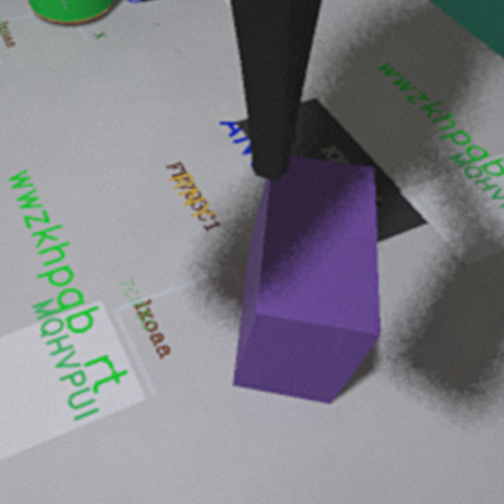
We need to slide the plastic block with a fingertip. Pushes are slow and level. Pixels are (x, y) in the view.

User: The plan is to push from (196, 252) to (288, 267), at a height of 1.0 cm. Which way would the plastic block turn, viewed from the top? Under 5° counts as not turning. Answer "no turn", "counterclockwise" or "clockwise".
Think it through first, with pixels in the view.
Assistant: In the view, it goes mostly right.
The center of mass is at (301, 279). Projected to the push's height, it's at (291, 303).
The push's line passes above the center of mass.
Pushing right, above the center of mass, turns it clockwise.
Answer: clockwise
